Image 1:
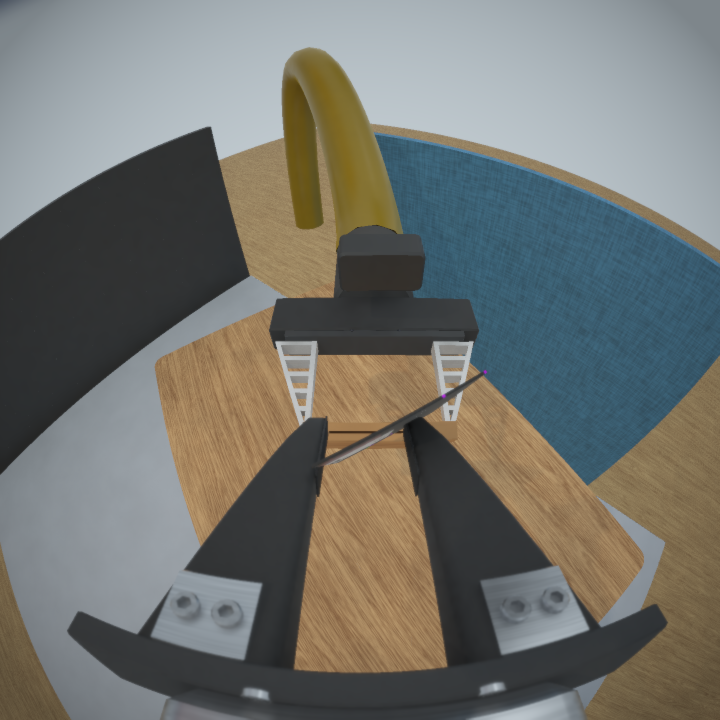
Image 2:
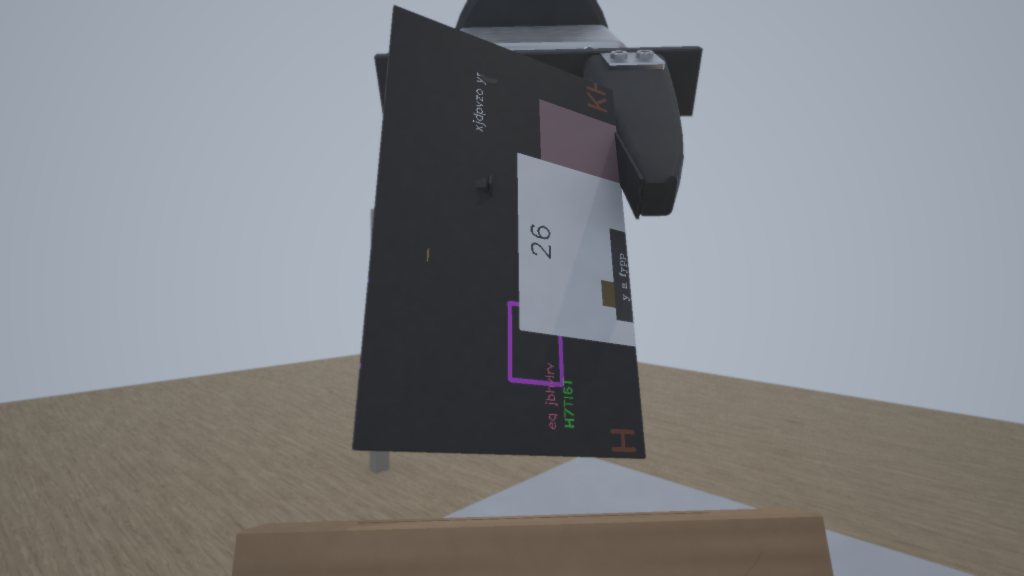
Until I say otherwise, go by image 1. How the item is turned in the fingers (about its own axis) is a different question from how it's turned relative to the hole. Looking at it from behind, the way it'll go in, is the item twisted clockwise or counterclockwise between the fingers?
counterclockwise
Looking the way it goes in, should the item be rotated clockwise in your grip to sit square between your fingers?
Yes
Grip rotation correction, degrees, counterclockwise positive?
-28°
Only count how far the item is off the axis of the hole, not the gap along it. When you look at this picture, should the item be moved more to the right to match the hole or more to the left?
left
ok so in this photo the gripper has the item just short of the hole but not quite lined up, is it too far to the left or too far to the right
too far to the right
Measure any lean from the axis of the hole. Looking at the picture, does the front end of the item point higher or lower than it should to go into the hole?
higher
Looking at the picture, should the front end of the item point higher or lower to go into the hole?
lower
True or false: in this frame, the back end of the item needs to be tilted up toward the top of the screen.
True
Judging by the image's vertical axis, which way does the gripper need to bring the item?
Up
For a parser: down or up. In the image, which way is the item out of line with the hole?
down
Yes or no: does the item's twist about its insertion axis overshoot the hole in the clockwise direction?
No
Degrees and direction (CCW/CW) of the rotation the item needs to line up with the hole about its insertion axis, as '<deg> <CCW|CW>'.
28 CW
